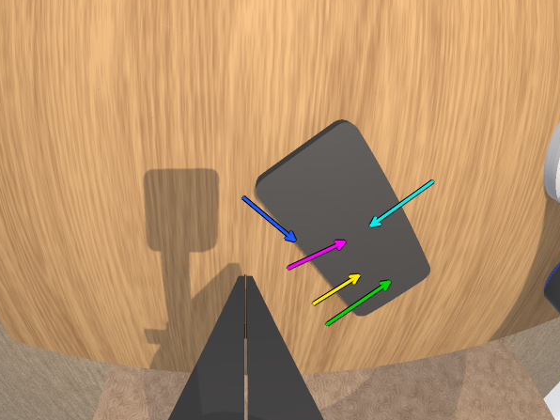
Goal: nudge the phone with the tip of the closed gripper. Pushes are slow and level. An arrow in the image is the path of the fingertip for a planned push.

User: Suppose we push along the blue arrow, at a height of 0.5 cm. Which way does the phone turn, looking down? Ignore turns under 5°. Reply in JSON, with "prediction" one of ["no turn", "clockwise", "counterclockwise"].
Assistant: {"prediction": "no turn"}
